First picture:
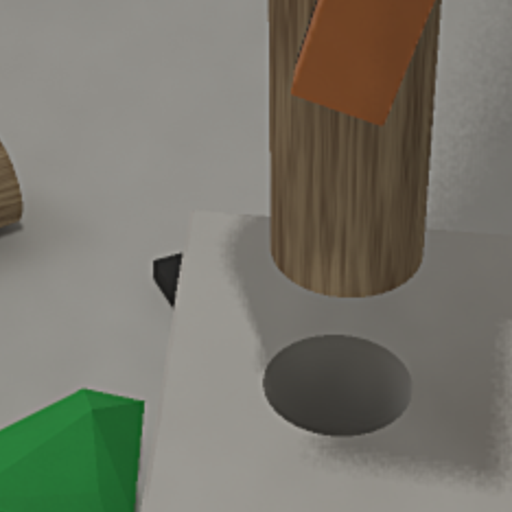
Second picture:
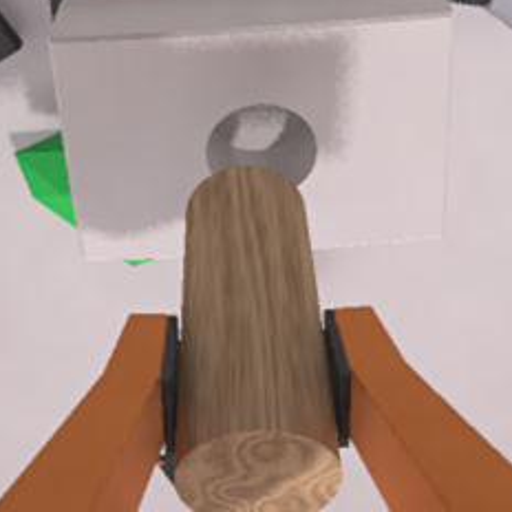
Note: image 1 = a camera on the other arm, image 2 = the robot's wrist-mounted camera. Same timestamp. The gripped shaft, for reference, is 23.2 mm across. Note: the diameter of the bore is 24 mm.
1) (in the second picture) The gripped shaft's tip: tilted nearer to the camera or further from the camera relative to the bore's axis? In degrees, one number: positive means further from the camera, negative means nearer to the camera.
-1
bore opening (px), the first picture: (338, 384)
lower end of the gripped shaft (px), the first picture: (347, 248)
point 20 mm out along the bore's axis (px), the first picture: (342, 283)
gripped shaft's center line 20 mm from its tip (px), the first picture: (350, 132)
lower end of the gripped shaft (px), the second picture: (246, 215)
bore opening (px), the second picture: (261, 152)
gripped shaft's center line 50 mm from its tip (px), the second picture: (254, 404)
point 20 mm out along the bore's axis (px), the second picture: (266, 205)
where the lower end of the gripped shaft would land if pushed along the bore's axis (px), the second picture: (242, 152)
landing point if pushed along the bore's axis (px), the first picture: (341, 367)
